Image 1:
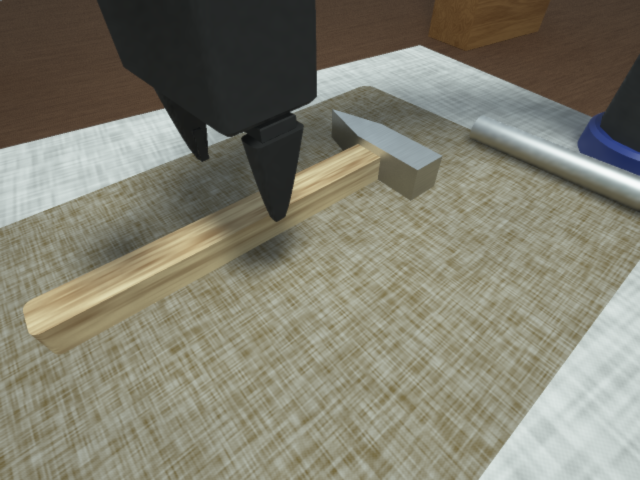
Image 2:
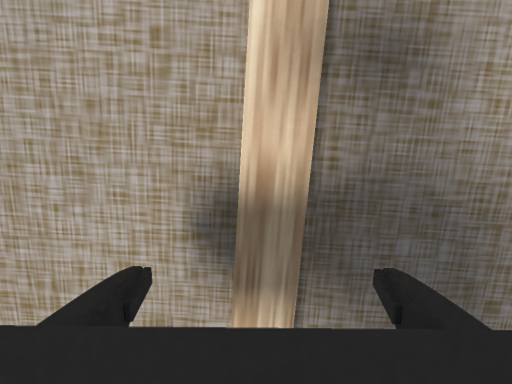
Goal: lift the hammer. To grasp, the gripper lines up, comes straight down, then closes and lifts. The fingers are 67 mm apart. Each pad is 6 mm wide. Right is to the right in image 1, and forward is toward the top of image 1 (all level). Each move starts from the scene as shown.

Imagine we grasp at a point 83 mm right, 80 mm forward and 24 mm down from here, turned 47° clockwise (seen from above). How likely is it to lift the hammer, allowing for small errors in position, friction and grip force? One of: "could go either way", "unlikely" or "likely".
could go either way

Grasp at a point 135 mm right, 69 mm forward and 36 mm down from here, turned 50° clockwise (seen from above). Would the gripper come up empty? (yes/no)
yes

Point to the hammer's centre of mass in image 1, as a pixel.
(368, 161)
